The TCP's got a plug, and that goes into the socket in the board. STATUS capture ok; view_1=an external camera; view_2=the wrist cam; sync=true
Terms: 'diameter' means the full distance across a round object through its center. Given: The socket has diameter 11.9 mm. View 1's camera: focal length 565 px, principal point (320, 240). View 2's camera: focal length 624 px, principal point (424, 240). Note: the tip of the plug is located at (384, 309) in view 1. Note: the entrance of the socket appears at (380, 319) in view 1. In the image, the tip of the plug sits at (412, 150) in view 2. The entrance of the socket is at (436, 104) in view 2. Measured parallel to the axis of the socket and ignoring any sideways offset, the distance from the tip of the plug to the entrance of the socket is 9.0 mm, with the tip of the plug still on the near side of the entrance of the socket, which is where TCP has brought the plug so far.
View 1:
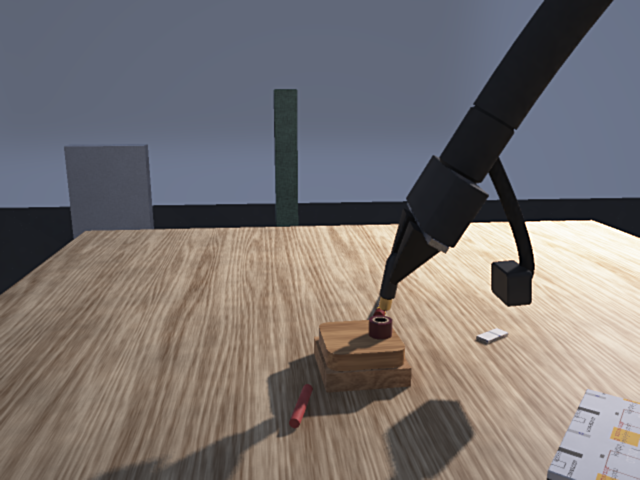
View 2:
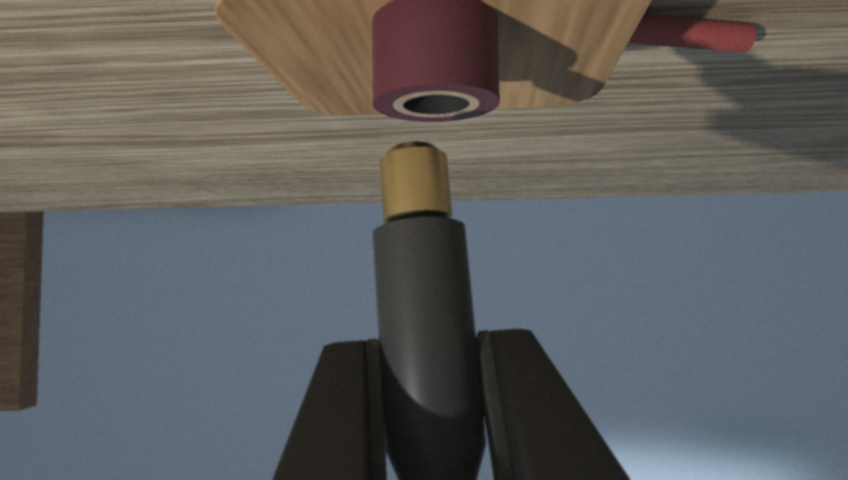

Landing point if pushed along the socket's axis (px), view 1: (384, 318)
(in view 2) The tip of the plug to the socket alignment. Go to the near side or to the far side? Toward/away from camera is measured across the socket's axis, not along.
Far side
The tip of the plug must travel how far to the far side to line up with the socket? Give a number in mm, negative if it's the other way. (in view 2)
+3.8
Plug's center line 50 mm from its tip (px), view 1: (394, 259)
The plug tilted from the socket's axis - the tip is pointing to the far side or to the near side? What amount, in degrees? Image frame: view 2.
Far side, 9 deg
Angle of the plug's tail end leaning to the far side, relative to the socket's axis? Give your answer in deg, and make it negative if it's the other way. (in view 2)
-9
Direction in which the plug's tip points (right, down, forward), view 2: [-0.08, -0.97, 0.24]
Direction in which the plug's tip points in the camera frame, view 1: [-0.16, 0.94, 0.30]
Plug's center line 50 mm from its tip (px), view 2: (437, 460)
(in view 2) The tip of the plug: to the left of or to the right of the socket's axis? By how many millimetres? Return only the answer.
Left, 4.2 mm
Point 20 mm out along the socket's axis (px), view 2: (438, 217)
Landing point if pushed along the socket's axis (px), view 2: (411, 98)
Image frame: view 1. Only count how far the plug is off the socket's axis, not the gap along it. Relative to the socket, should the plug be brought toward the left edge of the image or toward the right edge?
It should be brought toward the left edge.
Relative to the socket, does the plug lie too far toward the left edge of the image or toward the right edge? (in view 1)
It lies too far toward the right edge.
